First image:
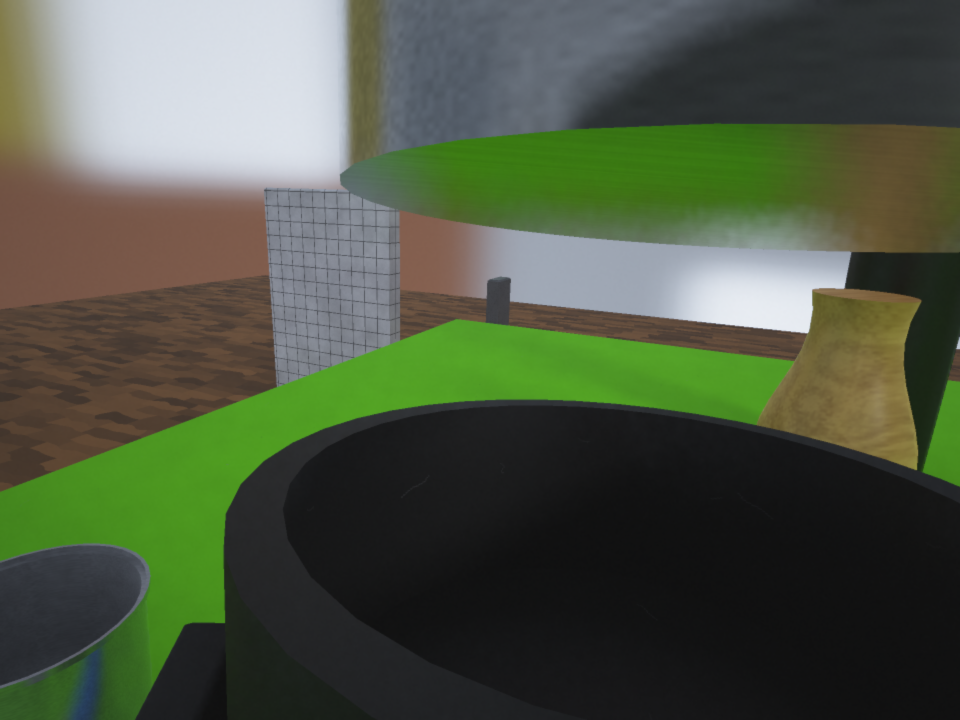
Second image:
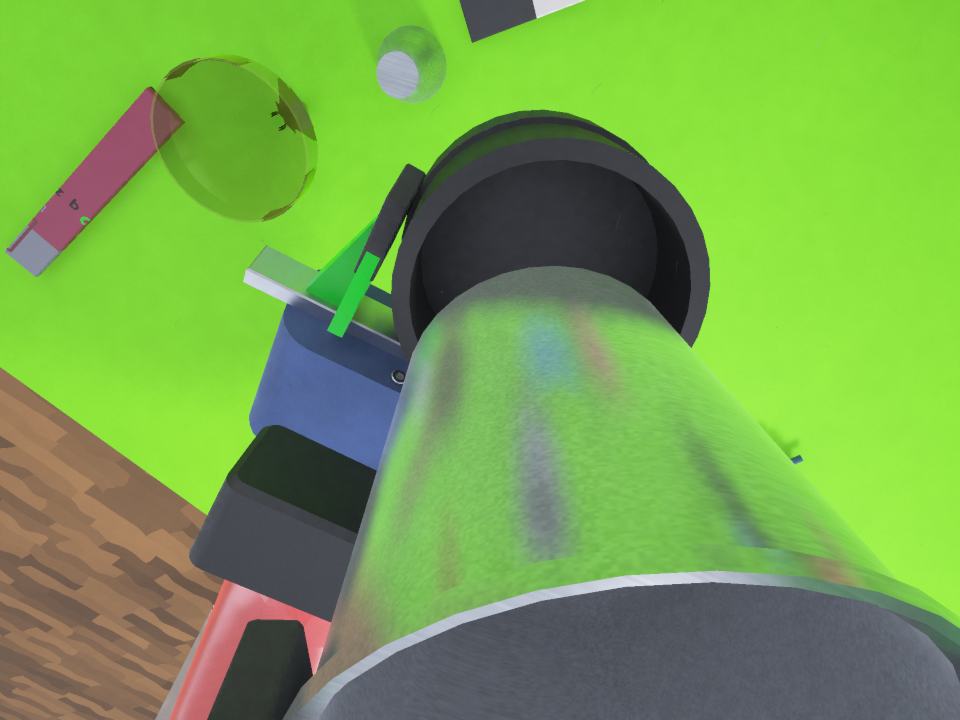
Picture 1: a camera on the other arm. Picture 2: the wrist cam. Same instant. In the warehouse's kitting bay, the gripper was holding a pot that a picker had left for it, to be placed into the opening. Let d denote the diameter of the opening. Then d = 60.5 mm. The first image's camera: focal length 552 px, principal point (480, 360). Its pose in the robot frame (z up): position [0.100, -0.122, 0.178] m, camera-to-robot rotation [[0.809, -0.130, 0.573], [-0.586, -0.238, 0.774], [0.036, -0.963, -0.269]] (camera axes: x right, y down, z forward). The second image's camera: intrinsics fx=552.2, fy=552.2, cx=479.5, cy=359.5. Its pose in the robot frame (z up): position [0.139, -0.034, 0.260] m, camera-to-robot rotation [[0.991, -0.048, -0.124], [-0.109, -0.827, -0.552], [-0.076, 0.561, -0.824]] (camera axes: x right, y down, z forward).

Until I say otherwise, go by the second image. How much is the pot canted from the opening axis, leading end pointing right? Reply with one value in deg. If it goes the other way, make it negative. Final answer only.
-1

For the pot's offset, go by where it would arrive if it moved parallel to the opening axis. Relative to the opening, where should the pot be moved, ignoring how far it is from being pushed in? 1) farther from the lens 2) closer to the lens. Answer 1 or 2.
2

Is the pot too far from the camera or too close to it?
Too far from the camera, by 7 mm.

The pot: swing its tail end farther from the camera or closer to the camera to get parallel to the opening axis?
closer

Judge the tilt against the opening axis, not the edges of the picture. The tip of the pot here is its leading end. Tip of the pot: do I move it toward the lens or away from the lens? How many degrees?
Away from the lens, 2°

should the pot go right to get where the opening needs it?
yes

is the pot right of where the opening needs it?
no
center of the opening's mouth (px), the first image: (624, 481)
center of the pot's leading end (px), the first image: (705, 221)
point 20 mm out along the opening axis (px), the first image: (643, 265)
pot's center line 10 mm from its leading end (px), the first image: (726, 73)
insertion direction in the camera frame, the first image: [-0.05, 0.99, 0.15]
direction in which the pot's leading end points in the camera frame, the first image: [-0.08, 0.98, 0.16]
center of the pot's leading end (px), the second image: (543, 396)
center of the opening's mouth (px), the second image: (549, 306)
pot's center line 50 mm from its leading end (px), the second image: (596, 651)
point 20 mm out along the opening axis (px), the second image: (560, 349)
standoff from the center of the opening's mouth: 0.023 m
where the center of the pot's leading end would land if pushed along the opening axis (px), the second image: (533, 341)
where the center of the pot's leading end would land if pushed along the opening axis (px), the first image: (673, 522)

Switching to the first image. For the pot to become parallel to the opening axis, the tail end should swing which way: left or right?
left

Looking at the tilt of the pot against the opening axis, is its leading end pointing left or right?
left
